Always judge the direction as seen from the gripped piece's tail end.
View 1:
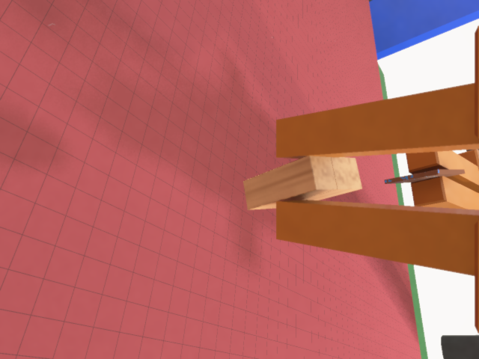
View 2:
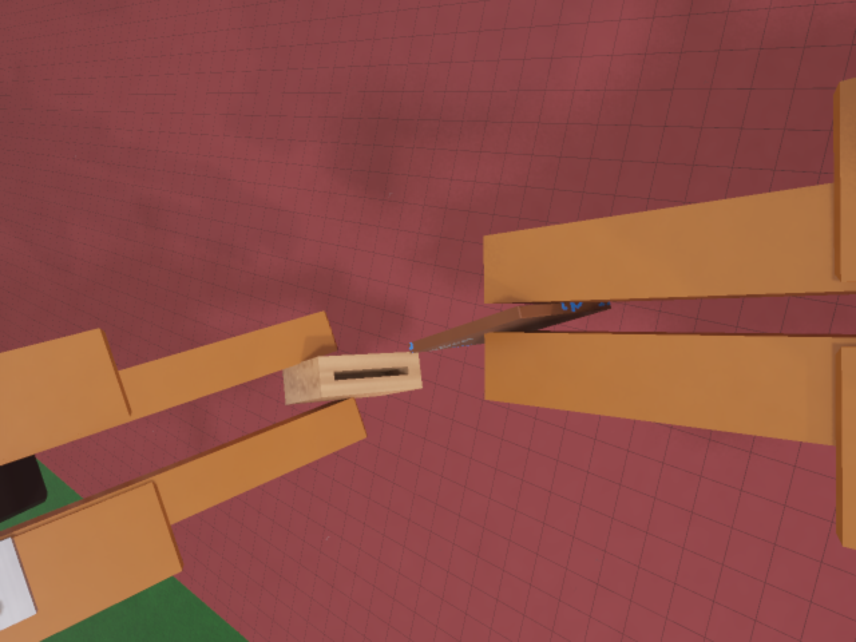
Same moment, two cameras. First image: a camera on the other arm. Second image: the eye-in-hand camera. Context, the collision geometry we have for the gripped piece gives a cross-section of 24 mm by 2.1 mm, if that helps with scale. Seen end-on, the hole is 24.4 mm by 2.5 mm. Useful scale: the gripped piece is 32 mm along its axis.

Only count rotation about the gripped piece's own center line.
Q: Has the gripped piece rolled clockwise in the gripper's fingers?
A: No
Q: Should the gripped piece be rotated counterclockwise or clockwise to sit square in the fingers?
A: Clockwise
